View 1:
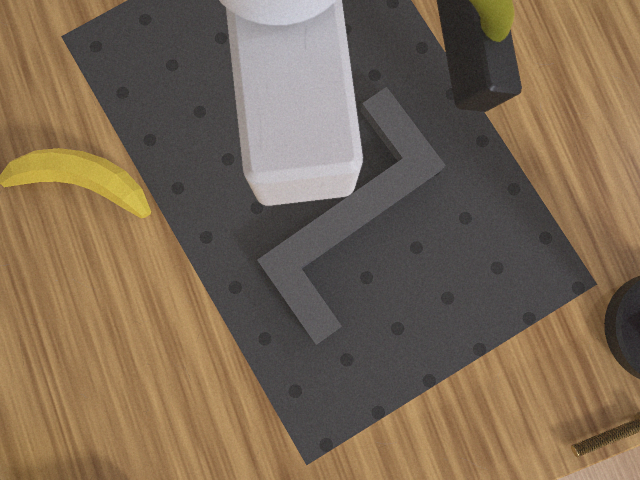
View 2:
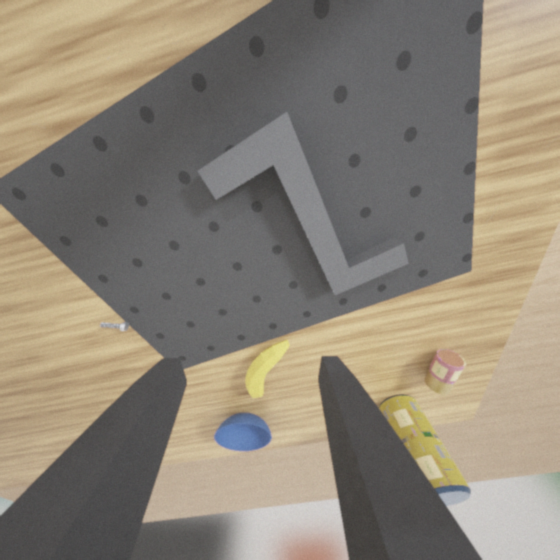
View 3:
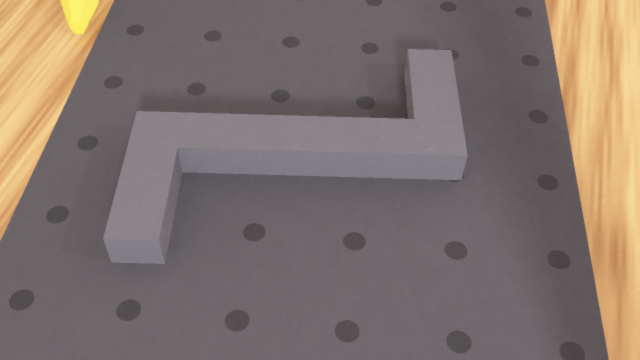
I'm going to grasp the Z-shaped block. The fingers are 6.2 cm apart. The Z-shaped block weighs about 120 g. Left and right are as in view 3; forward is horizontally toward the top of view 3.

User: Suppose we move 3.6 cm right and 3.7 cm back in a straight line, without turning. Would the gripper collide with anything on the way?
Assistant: No
